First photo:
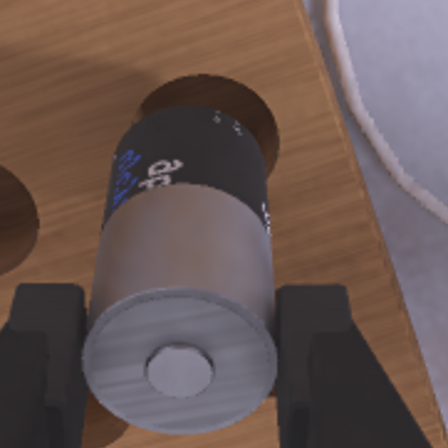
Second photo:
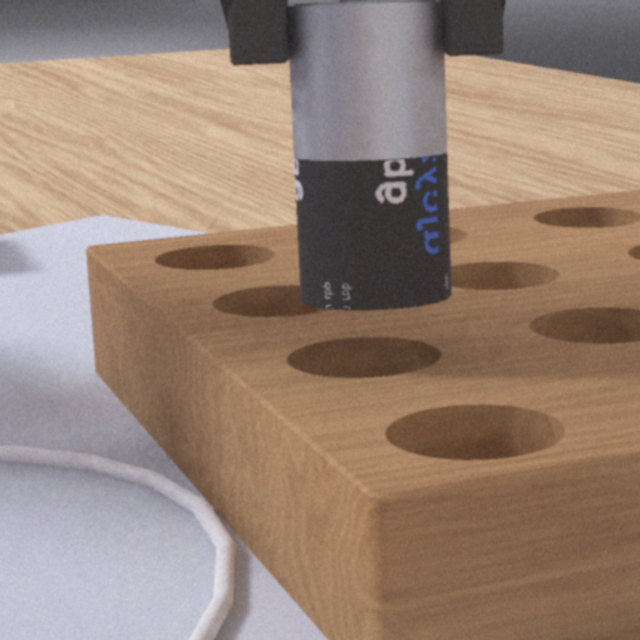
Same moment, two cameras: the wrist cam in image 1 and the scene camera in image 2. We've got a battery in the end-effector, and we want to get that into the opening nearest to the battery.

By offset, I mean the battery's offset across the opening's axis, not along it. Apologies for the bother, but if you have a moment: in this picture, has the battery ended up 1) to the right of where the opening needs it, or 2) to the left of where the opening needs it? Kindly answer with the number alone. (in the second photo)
1
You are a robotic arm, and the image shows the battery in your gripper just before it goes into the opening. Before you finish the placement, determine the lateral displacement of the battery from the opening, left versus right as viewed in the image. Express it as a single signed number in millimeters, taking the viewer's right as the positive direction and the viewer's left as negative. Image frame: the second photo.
+2.4 mm
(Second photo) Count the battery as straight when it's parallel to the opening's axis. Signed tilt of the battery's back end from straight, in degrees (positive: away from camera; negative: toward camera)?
+4°
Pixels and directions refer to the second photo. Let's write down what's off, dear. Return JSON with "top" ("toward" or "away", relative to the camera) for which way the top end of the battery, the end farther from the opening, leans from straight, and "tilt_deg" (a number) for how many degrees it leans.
{"top": "away", "tilt_deg": 4}
